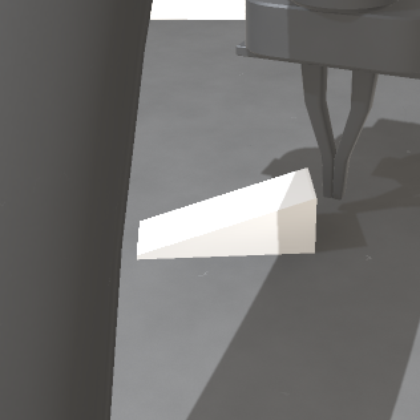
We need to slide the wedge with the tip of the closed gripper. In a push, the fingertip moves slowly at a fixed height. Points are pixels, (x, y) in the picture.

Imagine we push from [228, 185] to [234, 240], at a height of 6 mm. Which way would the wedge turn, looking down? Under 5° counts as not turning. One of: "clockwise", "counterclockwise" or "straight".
counterclockwise

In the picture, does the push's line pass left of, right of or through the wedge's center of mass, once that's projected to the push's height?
Left of it

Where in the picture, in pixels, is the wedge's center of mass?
[249, 220]

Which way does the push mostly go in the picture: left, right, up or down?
down
